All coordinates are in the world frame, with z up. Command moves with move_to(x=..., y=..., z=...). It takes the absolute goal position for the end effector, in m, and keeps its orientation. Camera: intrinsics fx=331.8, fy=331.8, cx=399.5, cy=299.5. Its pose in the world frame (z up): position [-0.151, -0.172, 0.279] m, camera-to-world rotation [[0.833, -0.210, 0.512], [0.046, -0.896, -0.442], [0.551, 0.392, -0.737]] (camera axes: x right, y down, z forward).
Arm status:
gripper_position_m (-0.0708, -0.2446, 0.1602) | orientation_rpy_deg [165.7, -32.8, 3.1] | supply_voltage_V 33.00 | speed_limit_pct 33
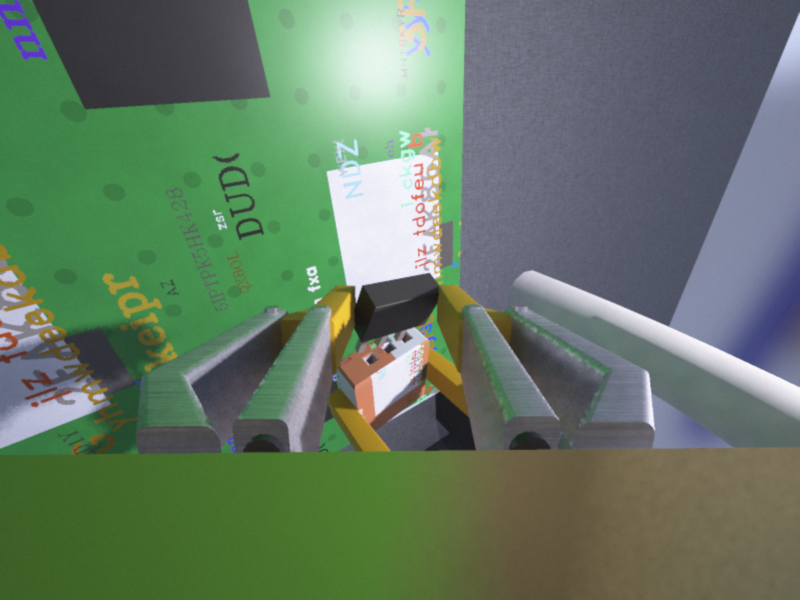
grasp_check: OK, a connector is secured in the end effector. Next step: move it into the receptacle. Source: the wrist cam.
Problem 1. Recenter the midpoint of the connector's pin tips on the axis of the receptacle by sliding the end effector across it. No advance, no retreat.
move_to(x=-0.0657, y=-0.2438, z=0.1613)

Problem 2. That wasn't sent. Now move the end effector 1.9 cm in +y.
move_to(x=-0.0708, y=-0.2256, z=0.1602)
